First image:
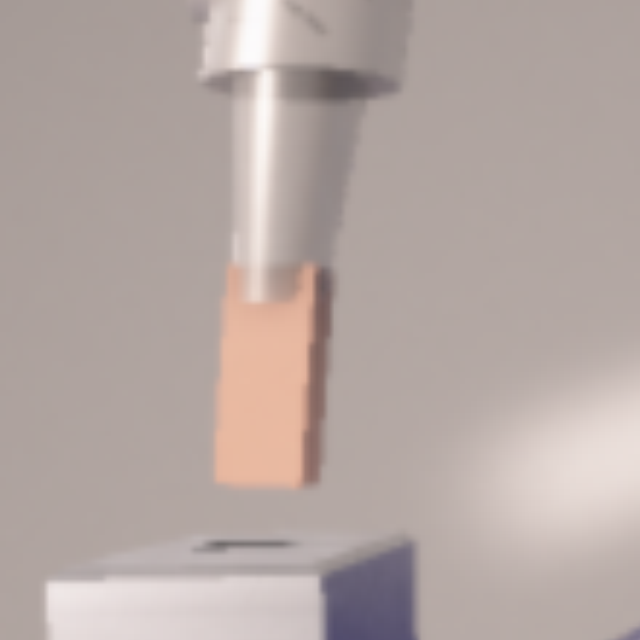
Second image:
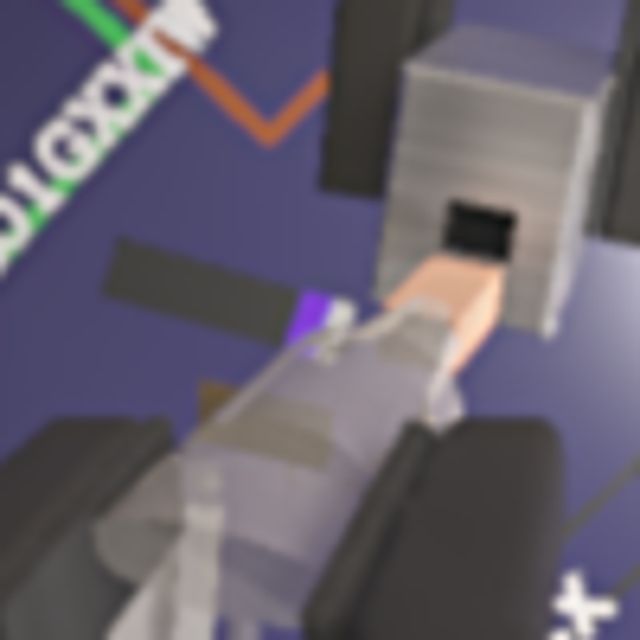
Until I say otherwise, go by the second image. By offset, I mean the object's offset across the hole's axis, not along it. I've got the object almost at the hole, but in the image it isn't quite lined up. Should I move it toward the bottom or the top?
top
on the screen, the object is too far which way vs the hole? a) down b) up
a
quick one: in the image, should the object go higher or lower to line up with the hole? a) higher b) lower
a
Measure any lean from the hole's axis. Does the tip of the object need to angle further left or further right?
Further left
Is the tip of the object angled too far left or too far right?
Too far right
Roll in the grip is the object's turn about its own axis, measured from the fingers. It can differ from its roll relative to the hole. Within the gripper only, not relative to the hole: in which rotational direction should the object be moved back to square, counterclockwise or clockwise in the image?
Counterclockwise
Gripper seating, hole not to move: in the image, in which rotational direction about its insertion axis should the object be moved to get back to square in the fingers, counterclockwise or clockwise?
Counterclockwise
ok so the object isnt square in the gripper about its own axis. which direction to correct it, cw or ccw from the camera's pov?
ccw
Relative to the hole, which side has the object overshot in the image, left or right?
Left
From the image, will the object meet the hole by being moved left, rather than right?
No
